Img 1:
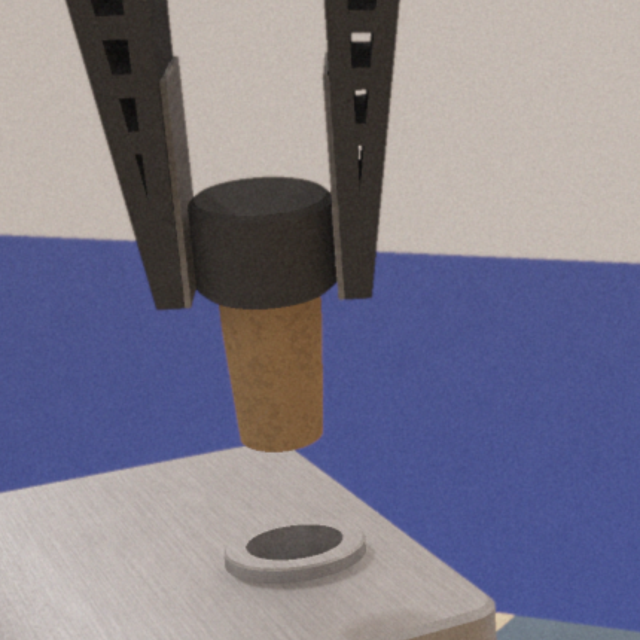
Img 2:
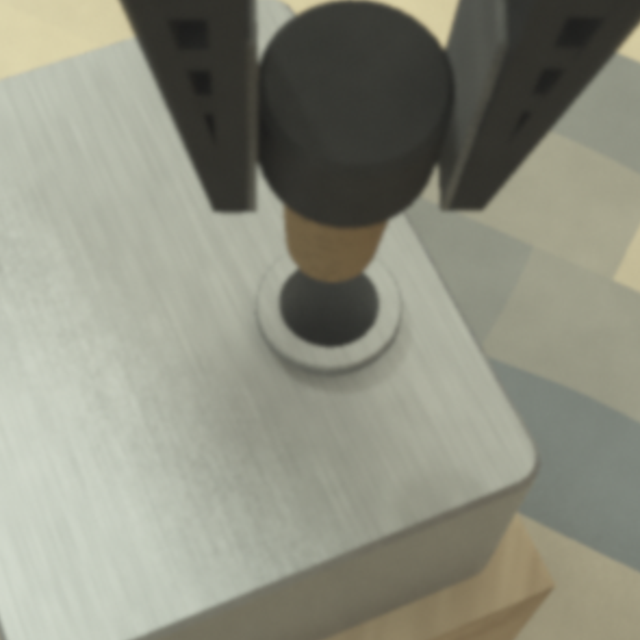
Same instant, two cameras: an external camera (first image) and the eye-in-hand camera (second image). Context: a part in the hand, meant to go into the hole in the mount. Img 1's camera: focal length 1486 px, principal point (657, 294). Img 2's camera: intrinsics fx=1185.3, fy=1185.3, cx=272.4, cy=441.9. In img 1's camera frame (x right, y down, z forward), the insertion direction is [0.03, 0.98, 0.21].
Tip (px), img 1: (282, 433)
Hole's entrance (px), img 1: (294, 541)
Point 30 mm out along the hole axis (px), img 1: (280, 372)
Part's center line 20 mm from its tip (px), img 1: (272, 323)
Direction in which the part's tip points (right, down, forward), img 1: [-0.01, 0.93, 0.37]
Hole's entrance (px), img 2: (329, 303)
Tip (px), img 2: (332, 238)
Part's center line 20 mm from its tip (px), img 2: (342, 173)
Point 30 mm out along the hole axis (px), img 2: (340, 191)
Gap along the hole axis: 19.6 mm
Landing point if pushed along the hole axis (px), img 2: (325, 306)
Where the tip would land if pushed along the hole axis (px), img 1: (291, 543)
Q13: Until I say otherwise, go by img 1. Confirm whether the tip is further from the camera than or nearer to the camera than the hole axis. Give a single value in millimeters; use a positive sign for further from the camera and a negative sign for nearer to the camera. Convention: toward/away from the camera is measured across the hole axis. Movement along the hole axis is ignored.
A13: -0.6
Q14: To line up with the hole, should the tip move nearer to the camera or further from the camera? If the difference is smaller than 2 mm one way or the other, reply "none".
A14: none
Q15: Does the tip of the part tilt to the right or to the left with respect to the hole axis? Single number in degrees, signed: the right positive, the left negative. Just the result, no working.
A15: 0.3
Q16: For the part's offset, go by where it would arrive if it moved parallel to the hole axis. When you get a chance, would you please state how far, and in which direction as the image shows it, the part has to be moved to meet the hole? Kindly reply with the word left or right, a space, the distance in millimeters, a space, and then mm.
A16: right 0.6 mm
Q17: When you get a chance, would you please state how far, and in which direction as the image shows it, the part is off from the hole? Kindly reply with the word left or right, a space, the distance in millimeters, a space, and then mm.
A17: left 0.6 mm
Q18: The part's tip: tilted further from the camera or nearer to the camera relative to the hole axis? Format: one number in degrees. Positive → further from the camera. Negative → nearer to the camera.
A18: 9.3
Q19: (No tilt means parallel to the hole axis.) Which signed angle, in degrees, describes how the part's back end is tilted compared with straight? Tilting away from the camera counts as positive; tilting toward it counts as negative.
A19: -9.3°
